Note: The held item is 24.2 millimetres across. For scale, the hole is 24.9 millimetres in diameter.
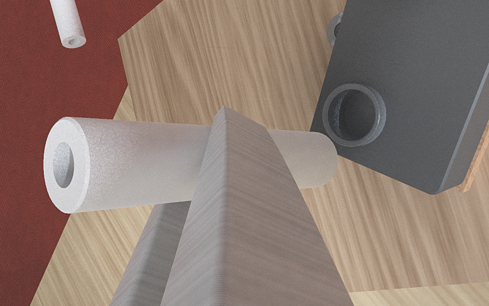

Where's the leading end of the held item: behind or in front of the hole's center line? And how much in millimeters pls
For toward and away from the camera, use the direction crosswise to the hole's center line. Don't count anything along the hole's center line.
Behind, 3.9 mm
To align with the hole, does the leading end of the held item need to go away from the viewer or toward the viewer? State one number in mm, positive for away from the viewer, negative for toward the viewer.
-3.9
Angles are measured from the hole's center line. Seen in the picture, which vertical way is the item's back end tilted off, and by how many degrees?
Up, 4°
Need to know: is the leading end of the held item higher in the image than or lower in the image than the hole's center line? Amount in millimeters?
Lower, 18.9 mm
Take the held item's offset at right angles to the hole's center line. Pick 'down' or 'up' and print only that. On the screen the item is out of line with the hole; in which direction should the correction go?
up
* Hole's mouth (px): (349, 115)
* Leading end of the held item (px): (313, 159)
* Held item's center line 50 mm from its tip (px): (234, 161)
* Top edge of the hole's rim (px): (347, 89)
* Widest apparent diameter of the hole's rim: 52 px
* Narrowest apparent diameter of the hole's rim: 47 px
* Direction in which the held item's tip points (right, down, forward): [0.67, 0.00, 0.74]
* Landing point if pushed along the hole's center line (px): (345, 154)
